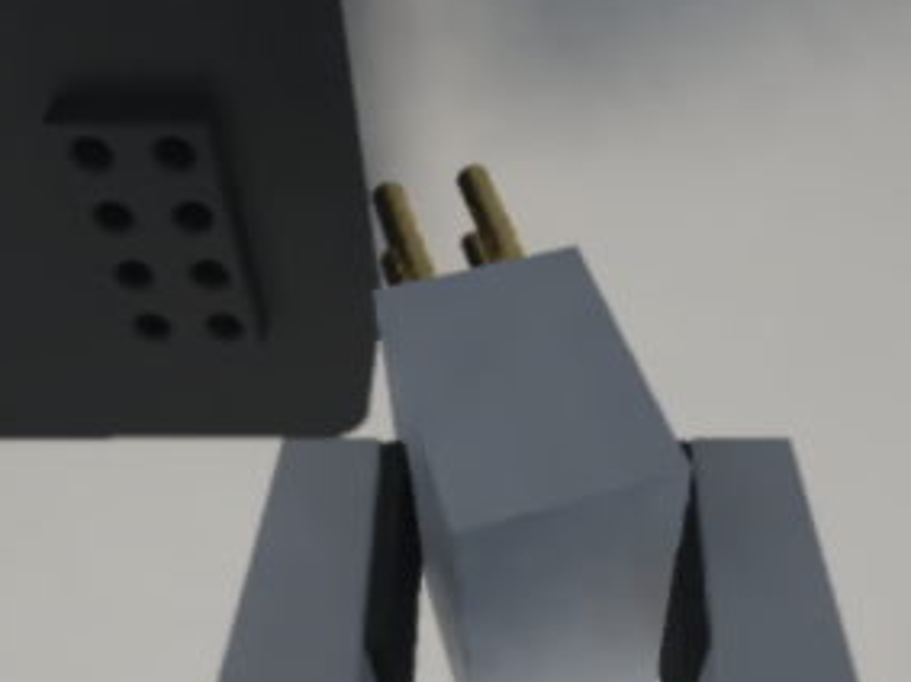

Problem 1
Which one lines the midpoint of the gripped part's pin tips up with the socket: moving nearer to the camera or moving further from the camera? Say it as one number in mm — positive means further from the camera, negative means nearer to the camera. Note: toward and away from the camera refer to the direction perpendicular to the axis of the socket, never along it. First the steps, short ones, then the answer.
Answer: Leading end at [438, 279], socket at [162, 248]
Gap along the axis ≈ 4.9 mm
Pushed straight in, it lands at [441, 246]
Its miss has a component of 58.9 px nearer to the camera
Scale that way ≈ 7.02 px/mm
Offset = 58.9 / 7.02 = 8.4 mm
Final answer: +8.4

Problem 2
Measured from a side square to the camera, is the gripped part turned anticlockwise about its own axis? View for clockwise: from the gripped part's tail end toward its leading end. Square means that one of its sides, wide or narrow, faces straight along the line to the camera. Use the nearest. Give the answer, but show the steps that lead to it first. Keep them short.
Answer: Across its leading end, its midline runs from [385, 291] to [490, 267]
Square to the camera, that would run from [387, 298] to [488, 260]
So it's rolled about 11° clockwise
Final answer: no

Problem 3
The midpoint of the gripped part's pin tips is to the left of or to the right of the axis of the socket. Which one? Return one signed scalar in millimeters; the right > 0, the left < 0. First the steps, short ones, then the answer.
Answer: Leading end at [438, 279], socket at [162, 248]
Gap along the axis ≈ 4.9 mm
Pushed straight in, it lands at [441, 246]
Its miss has a component of 272.5 px to the right
Scale that way ≈ 9.91 px/mm
Offset = 272.5 / 9.91 = 27.5 mm
Final answer: +27.5
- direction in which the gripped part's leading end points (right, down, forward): [-0.31, -0.69, 0.66]
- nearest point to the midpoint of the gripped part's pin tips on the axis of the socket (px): [151, 281]
